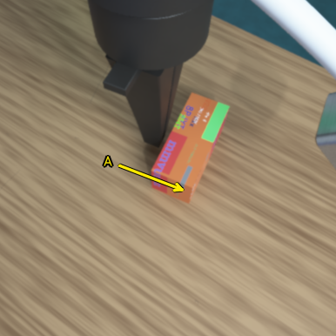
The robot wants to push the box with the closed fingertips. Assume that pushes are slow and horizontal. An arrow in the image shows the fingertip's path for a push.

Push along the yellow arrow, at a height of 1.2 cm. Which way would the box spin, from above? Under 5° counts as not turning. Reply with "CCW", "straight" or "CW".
CCW
